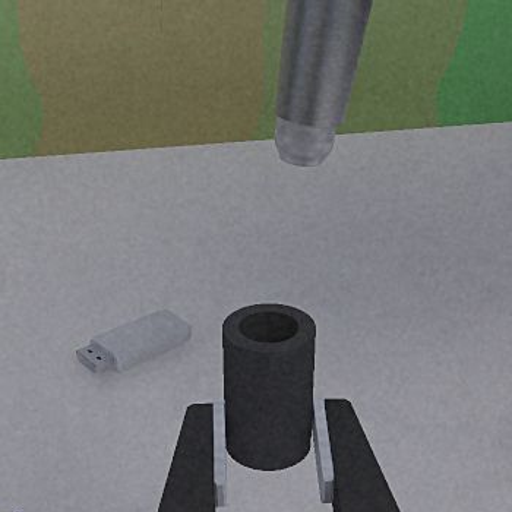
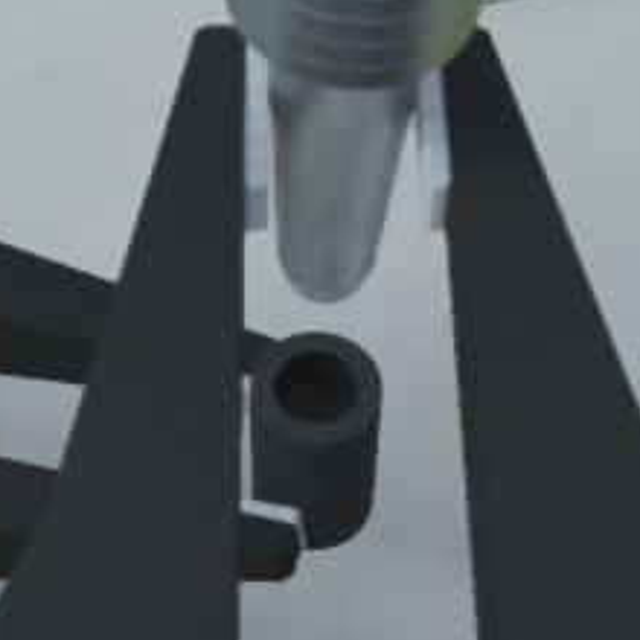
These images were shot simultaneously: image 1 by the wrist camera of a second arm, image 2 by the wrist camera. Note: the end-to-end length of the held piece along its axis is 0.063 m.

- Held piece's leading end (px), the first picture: [300, 160]
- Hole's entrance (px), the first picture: [268, 326]
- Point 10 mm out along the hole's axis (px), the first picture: [269, 270]
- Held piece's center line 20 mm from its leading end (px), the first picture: [327, 9]
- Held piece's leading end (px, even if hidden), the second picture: [323, 276]
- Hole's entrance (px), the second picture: [316, 386]
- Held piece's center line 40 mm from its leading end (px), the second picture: [346, 51]
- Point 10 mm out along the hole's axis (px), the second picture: [318, 335]
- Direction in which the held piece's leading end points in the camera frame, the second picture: [-0.02, 0.56, 0.83]
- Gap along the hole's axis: 26.8 mm
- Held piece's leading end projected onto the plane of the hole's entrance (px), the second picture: [317, 422]
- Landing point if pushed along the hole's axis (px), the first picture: [295, 321]

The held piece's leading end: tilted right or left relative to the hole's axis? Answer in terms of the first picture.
Left

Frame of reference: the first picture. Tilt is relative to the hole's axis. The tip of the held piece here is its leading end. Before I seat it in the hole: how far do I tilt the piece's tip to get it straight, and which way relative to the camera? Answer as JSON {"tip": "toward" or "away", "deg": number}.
{"tip": "away", "deg": 4}

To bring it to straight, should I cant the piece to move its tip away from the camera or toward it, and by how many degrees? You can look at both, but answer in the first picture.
Tip away from the camera, 4°

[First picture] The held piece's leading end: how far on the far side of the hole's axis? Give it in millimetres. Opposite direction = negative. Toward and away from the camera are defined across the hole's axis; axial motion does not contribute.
1.6

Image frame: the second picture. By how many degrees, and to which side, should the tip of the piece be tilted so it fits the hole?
2° to the right

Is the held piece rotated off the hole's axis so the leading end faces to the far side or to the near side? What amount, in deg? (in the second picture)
Far side, 9 degrees

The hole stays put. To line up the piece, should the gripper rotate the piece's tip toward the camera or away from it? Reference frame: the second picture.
Rotate the tip 9° toward the camera.
